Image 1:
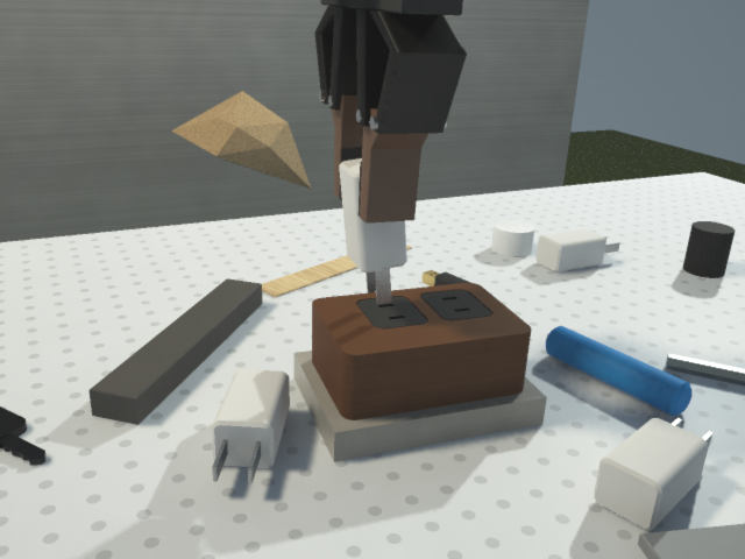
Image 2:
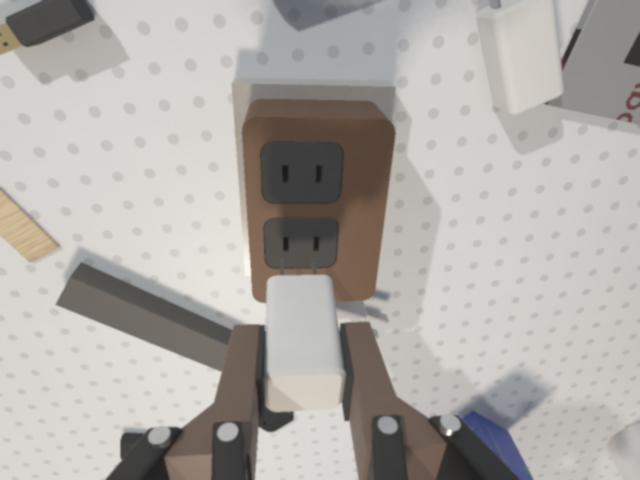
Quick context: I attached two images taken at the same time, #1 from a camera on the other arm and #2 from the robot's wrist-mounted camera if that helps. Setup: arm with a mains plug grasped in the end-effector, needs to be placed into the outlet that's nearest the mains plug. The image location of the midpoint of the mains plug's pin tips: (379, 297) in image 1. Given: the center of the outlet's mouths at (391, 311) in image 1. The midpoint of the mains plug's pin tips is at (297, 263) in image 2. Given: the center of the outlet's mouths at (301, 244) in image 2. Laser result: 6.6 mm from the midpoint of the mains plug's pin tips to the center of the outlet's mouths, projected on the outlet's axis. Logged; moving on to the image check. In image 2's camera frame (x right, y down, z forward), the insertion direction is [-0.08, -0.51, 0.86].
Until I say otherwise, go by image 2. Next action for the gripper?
Swing the mains plug's tail end 6.4° toward the viewer, pivoting on its tip. Move the mains plug 2 mm to the right and 5 mm toward the viewer. Then push it straight in.
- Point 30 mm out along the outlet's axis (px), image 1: (394, 246)
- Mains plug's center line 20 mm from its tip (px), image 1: (376, 254)
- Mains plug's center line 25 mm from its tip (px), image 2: (300, 308)
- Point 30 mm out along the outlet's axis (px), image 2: (304, 288)
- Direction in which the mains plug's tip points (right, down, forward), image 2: [-0.08, -0.60, 0.79]
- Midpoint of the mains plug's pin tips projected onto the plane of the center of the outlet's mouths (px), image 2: (297, 254)
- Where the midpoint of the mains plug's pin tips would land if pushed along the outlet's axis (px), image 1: (378, 311)
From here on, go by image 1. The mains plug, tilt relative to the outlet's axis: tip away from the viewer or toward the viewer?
Away
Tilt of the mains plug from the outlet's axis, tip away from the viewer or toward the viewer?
Away
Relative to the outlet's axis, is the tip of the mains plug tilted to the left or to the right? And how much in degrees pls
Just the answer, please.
5.9° right
